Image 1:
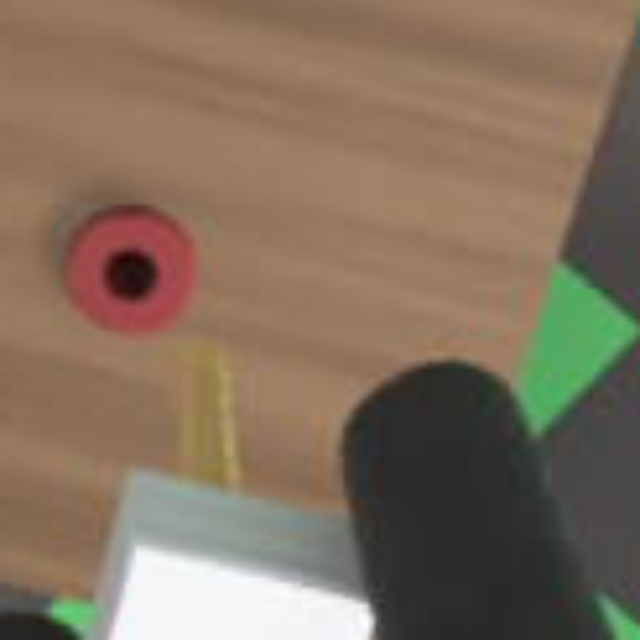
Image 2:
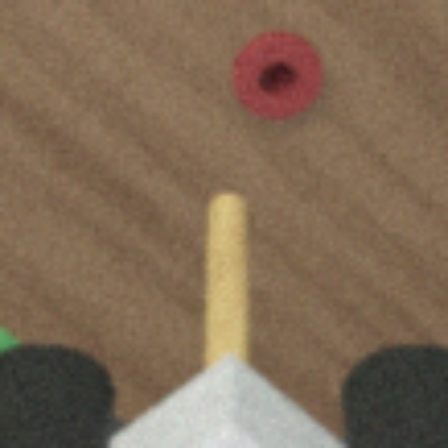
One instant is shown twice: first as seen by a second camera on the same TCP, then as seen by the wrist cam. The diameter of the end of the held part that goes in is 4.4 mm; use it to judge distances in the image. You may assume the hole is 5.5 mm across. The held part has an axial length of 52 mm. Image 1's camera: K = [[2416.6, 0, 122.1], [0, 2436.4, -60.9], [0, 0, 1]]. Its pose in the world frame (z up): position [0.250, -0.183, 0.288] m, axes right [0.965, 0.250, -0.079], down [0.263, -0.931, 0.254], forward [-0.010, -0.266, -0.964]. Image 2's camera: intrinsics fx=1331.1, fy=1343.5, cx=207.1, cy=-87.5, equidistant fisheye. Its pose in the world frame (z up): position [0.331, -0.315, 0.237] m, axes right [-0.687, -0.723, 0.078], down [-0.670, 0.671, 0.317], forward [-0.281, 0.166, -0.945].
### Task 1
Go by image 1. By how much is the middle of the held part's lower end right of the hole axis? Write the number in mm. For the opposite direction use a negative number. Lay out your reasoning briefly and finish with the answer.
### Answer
Leading end at (197, 362), hole at (129, 275)
Gap along the axis ≈ 32.7 mm
Pushed straight in, it lands at (214, 217)
Its miss has a component of 74.2 px right
Scale that way ≈ 10.37 px/mm
Offset = 74.2 / 10.37 = 7.2 mm
=> +7.2
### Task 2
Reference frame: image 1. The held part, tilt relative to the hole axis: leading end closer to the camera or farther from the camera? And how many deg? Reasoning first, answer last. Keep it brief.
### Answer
Leading end at (197, 362)
30 mm back along its center line: (210, 522)
If it were straight, that would be at (176, 541)
The difference has a component of 22.7 px closer to the camera
At about 12.82 px/mm, that's 22.7 / 12.82 = 1.8 mm
Its back end leans asin(1.8 / 30) = 3° that way, so its leading end points farther from the camera
=> 3° farther
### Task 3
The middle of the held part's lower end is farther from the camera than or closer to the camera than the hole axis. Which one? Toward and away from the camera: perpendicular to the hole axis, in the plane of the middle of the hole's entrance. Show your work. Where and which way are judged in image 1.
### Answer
Image 1: leading end at (197, 362), hole at (129, 275)
Image 2: leading end at (228, 210), hole at (278, 79)
Let g be the gap along the axis, d the offset away from image 1's camera, and s the offset to the right in image 1
s ≈ 7.2 mm
In image 1 it looks 5.9 mm out along the axis: 0.39 g + 0.92 d - 0.04 s = 5.9
In image 2 it looks 13.0 mm out along the axis: 0.45 g - 0.5 d - 0.74 s = 13.0
Solving: g = 32.8 mm, d = -7.2 mm
=> Closer
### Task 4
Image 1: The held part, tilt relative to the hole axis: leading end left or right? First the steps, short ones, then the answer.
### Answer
Leading end at (197, 362)
30 mm back along its center line: (210, 522)
If it were straight, that would be at (176, 541)
The difference has a component of 30.4 px right
At about 14.11 px/mm, that's 30.4 / 14.11 = 2.2 mm
Its back end leans asin(2.2 / 30) = 4° that way, so its leading end points left
=> Left
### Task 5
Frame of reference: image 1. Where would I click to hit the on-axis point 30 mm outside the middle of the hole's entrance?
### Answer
(102, 412)
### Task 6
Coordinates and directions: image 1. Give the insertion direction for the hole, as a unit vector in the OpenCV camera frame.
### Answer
[0.08, -0.25, 0.96]
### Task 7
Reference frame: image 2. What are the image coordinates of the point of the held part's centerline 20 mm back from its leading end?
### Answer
(227, 309)
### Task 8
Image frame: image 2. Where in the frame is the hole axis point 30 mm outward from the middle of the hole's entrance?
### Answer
(310, 188)
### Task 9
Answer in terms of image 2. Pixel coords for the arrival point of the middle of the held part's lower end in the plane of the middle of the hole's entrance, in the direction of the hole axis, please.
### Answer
(206, 88)
